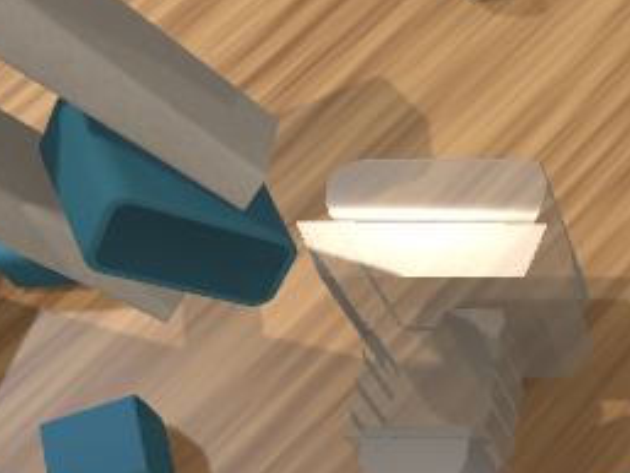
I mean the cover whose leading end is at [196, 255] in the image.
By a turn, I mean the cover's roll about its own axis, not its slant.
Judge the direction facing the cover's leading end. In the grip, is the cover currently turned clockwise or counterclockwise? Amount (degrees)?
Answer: 7° counterclockwise
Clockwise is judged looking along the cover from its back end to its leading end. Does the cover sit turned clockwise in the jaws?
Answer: yes
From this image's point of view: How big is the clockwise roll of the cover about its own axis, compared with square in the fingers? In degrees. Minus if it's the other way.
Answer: -7
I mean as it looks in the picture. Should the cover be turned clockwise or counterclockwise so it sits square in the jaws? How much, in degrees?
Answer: 7° clockwise
